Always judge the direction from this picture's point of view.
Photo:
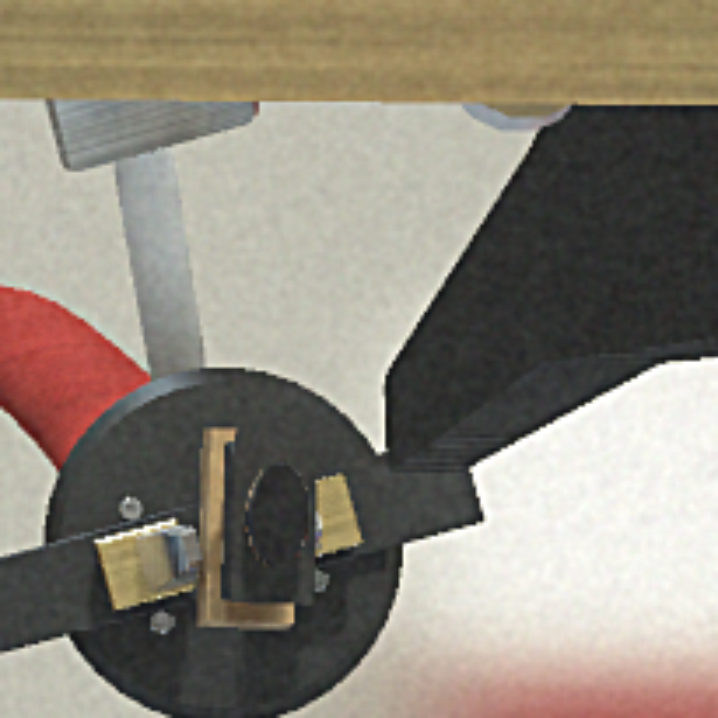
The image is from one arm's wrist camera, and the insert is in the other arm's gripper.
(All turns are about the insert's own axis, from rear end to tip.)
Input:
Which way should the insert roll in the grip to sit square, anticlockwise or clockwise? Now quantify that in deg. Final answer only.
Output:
17 degrees anticlockwise
